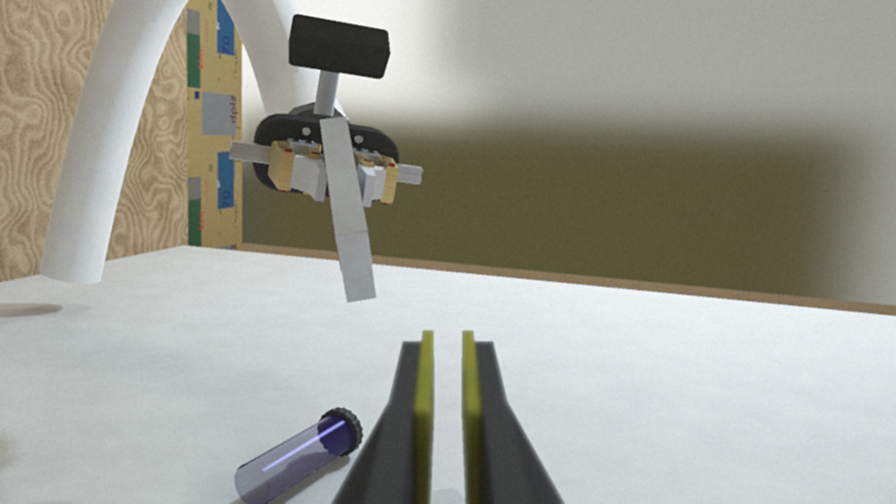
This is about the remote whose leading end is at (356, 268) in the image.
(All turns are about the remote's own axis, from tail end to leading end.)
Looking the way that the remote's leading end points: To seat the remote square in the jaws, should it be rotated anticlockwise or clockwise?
anticlockwise

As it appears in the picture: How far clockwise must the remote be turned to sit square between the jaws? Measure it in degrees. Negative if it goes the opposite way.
19

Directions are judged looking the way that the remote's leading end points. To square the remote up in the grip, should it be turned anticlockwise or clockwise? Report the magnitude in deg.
anticlockwise, 19 deg

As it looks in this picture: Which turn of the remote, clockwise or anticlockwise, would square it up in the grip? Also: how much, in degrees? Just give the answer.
clockwise, 19 deg
